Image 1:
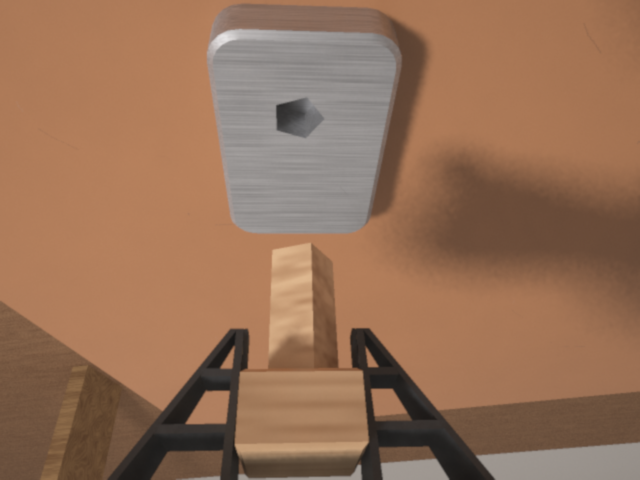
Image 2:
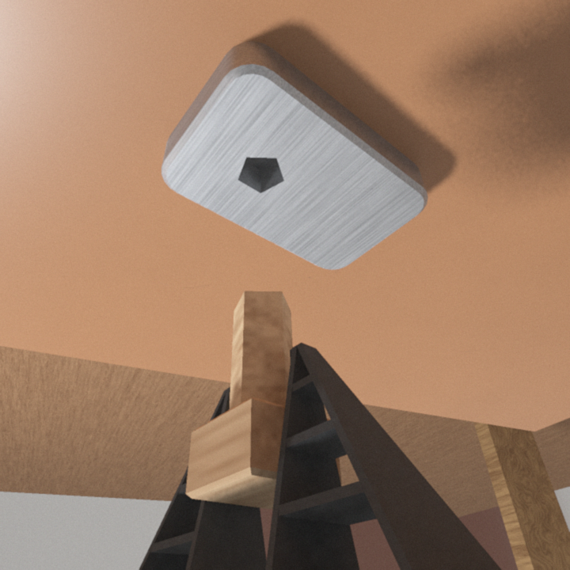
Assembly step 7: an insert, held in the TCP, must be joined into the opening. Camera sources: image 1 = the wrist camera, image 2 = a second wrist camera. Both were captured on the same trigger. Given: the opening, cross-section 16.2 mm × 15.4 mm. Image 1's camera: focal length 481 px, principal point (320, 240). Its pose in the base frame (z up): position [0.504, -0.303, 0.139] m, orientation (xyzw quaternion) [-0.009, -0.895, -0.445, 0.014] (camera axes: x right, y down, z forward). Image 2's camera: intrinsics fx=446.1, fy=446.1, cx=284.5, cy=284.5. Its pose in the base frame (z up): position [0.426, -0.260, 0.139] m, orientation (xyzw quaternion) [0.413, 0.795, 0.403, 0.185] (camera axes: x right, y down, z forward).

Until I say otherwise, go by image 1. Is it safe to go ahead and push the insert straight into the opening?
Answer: Yes. It's lined up and straight, so guide it straight in.
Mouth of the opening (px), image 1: (298, 118)
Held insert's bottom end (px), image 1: (299, 261)
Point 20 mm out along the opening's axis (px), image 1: (298, 162)
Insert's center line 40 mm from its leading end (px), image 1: (300, 427)
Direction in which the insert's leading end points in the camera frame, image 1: [-0.03, -0.79, 0.61]
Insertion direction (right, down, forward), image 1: [-0.03, -0.80, 0.60]
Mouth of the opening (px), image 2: (261, 174)
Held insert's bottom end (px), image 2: (262, 306)
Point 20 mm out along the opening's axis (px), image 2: (261, 215)
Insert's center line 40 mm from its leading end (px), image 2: (262, 459)
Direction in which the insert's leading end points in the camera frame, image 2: [-0.03, -0.79, 0.61]
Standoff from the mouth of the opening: 55.0 mm
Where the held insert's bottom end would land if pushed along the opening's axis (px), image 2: (261, 174)
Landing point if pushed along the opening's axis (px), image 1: (298, 118)
